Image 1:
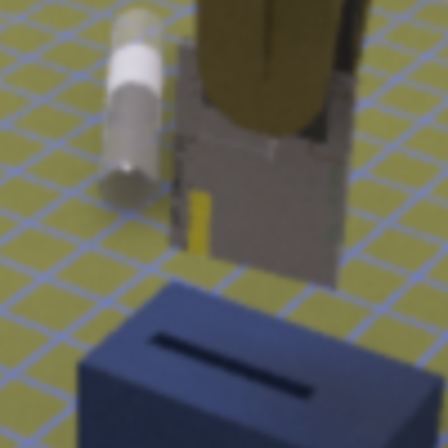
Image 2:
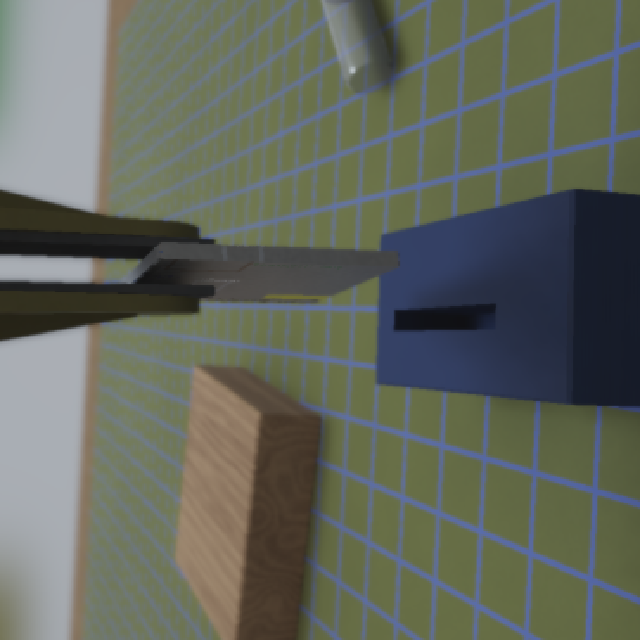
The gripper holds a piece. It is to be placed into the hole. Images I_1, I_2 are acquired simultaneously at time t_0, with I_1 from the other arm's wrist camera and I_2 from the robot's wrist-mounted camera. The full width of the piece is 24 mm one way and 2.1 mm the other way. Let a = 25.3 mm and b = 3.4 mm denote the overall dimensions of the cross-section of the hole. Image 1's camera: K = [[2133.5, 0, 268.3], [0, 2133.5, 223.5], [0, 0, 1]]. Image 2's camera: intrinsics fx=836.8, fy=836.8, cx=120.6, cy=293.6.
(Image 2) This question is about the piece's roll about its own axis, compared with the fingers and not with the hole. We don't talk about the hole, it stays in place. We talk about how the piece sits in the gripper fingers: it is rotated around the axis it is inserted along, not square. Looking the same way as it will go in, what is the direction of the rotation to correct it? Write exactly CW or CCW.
CW

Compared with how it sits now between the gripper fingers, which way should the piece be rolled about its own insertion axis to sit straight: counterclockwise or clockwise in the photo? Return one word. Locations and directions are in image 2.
clockwise

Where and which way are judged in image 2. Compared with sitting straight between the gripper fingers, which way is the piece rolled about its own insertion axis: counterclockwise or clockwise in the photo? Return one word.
counterclockwise

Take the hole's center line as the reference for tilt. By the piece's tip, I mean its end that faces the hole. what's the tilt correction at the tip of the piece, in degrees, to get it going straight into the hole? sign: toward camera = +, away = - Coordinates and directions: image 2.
+2°

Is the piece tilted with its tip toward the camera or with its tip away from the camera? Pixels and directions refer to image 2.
It's tilted 2° with its tip away from the camera.

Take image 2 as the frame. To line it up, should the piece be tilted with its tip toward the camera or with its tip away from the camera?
Tilt it 2° with its tip toward the camera.

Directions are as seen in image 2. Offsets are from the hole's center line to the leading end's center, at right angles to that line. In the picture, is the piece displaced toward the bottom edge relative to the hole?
No

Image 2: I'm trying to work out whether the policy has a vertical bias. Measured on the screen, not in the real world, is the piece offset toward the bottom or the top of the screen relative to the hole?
Top

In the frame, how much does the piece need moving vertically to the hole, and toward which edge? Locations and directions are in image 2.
5 mm, toward the bottom edge

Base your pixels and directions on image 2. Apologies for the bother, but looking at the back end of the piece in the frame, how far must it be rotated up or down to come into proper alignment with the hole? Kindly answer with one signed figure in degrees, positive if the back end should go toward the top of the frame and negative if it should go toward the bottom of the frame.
+2°

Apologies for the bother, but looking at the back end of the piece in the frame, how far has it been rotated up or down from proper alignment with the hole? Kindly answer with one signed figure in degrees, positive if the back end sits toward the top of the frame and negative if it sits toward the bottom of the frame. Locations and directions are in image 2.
-2°

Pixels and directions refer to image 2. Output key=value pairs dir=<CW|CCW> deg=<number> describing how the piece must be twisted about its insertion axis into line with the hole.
dir=CW deg=9

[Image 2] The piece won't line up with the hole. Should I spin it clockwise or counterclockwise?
Spin it 9° clockwise.
